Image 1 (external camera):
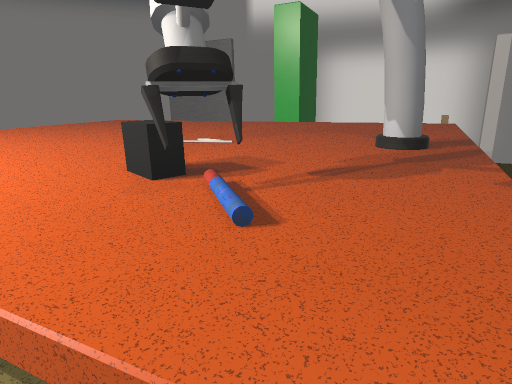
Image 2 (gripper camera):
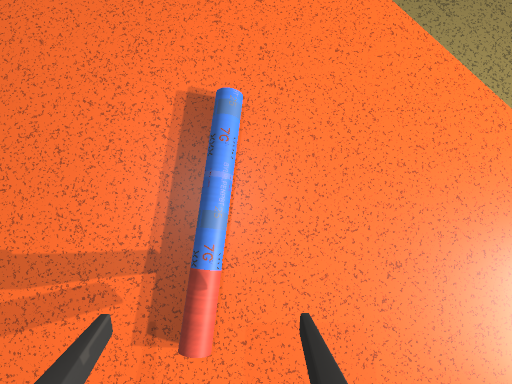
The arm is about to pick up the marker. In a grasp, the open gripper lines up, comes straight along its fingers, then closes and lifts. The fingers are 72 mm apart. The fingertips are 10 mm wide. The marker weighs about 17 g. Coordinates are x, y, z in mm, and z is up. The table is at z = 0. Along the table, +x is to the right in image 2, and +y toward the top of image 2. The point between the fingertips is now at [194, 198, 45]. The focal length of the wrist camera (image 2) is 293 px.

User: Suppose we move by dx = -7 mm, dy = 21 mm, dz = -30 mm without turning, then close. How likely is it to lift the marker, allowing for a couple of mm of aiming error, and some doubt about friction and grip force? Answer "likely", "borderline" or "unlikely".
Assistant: borderline
